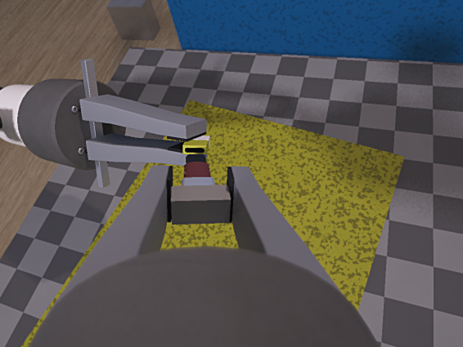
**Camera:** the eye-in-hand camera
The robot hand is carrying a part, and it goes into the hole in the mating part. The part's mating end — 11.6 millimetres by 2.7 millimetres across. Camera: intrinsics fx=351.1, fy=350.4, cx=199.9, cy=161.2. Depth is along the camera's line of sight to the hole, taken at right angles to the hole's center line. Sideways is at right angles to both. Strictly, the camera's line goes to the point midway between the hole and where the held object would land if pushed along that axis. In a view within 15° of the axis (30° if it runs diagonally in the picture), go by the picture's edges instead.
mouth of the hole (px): (194, 150)
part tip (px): (195, 155)
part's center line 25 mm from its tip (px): (197, 178)
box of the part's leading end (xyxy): [187, 153, 203, 157]
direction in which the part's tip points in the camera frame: [-0.06, -0.50, 0.86]
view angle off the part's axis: 29 degrees
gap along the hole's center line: 12 mm
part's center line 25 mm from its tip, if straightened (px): (189, 171)
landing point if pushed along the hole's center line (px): (198, 149)

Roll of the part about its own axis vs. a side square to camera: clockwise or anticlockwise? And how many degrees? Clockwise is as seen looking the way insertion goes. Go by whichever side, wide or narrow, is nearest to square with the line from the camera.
clockwise, 5 degrees

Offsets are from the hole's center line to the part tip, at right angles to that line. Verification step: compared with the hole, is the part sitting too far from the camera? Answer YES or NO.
NO

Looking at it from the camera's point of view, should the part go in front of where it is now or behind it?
behind

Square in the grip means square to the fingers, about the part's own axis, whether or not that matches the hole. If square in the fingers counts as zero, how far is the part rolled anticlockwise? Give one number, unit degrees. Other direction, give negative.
0

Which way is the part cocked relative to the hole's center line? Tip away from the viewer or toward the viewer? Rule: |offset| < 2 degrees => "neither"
toward

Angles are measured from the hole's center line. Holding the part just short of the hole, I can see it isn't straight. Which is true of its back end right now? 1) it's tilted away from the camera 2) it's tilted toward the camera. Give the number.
1
